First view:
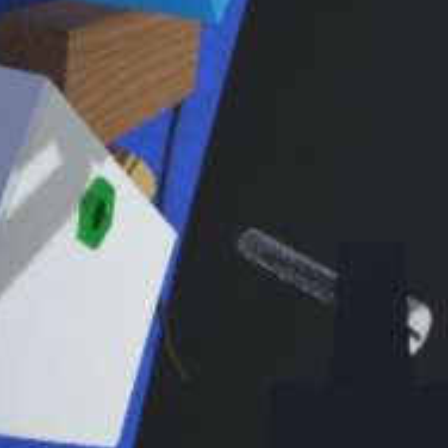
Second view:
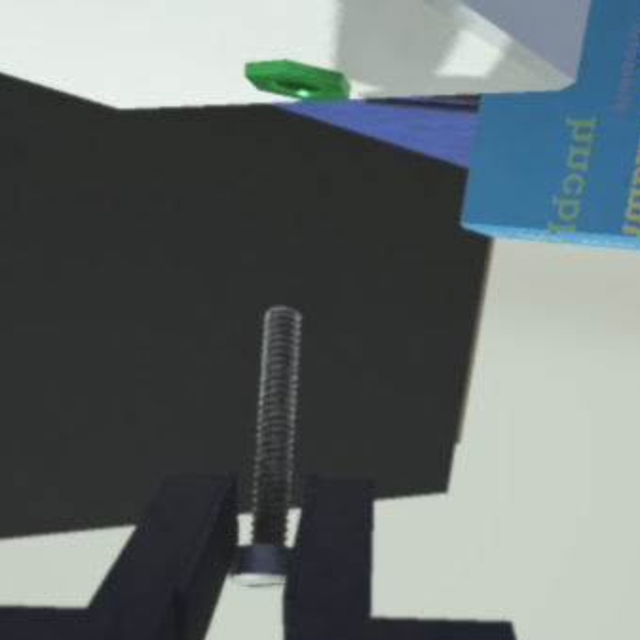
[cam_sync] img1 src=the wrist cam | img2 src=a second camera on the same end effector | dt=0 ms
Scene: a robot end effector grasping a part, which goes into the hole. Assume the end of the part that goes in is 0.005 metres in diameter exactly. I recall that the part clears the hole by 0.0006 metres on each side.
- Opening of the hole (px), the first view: [100, 214]
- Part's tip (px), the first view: [247, 240]
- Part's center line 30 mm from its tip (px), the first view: [377, 314]
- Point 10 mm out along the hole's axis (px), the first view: [148, 227]
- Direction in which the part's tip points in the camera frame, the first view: [-0.77, -0.30, 0.56]
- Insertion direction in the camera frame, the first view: [-0.98, -0.19, 0.11]
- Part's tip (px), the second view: [283, 314]
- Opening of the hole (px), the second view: [297, 88]
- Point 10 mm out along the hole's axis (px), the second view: [288, 168]
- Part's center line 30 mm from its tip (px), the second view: [269, 526]
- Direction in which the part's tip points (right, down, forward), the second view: [0.03, -0.95, 0.30]
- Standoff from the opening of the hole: 29.1 mm
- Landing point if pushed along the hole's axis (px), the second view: [310, 92]
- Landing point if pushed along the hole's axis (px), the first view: [102, 205]
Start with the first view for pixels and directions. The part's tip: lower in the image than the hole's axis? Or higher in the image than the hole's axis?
Higher
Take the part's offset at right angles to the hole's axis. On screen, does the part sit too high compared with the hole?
Yes
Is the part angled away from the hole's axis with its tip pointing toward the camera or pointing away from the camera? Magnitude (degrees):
Away, 26°
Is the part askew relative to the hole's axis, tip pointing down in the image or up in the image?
Up
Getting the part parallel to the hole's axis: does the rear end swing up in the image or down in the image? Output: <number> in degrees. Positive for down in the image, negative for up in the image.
-14
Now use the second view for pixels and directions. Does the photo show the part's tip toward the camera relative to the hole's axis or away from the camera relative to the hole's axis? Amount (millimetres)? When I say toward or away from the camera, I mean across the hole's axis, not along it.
Away, 0.9 mm
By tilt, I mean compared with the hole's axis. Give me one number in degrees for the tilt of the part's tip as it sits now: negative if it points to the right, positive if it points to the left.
+3°
